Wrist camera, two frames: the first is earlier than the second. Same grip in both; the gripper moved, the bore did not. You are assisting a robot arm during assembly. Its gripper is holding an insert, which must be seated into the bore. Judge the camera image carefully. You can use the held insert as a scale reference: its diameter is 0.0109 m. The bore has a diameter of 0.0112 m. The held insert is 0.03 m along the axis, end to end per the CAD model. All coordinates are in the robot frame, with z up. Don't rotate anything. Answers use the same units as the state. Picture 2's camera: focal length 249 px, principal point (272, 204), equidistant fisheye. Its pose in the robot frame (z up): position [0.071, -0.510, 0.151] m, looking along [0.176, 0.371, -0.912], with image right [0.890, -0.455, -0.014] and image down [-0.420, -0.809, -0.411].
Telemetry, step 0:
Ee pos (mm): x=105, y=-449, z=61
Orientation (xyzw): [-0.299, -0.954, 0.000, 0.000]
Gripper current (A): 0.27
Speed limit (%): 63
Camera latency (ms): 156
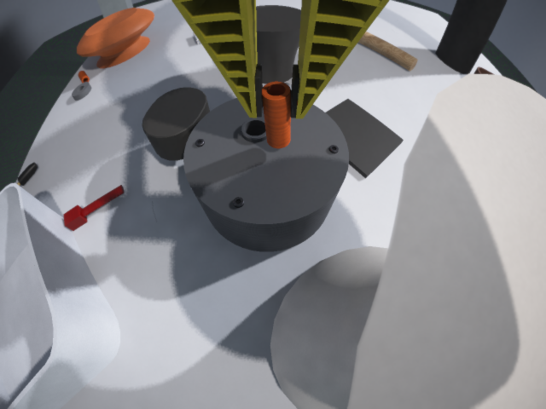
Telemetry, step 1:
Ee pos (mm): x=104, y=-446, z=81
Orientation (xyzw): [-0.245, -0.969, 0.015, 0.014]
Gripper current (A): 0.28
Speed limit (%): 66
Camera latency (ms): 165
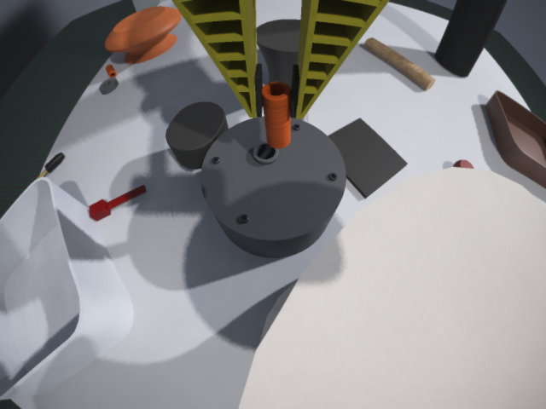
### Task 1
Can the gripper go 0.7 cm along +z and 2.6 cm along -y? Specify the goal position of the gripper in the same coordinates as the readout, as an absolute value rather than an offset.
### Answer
x=104, y=-472, z=88
